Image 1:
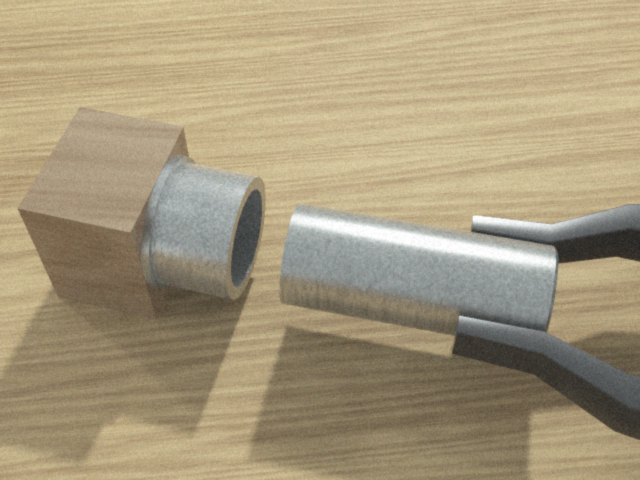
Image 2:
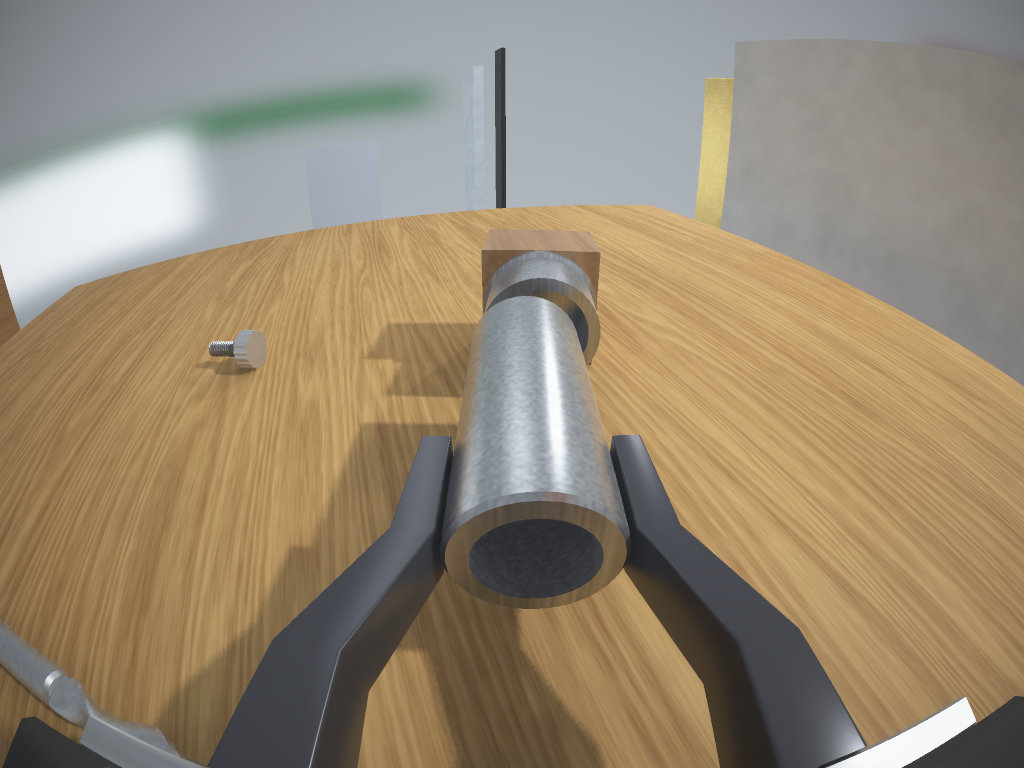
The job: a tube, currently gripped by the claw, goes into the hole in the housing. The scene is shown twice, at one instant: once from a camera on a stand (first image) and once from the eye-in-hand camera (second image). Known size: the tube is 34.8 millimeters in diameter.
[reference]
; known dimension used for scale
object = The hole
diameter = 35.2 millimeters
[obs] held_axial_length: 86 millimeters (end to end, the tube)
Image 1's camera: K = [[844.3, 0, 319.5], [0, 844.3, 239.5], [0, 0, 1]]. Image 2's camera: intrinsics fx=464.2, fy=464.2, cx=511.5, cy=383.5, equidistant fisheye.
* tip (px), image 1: (291,253)
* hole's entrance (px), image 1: (247,238)
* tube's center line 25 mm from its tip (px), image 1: (364,266)
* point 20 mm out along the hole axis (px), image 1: (302,249)
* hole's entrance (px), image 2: (541,334)
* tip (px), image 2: (525,345)
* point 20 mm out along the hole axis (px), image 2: (542,360)
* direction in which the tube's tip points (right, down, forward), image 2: [0.00, -0.52, 0.85]
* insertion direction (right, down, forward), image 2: [0.04, -0.52, 0.85]
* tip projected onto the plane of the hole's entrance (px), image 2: (525,323)
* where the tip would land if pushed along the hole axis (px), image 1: (241,242)

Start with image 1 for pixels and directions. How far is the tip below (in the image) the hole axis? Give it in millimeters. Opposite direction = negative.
2.0

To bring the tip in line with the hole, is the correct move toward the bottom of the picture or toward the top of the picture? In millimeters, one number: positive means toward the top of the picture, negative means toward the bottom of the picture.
2.0

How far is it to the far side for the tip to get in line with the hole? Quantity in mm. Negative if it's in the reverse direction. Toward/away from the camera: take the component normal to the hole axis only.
6.9

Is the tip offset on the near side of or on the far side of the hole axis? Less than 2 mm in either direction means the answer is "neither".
near side

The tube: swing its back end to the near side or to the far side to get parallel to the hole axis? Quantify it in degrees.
1° to the near side

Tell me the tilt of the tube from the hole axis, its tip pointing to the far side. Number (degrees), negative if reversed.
-1

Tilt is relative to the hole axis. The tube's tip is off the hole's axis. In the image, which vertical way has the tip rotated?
Down

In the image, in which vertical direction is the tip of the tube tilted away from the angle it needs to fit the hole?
Down

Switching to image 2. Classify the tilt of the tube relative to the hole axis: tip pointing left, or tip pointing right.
left

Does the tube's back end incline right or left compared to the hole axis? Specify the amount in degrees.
2° right
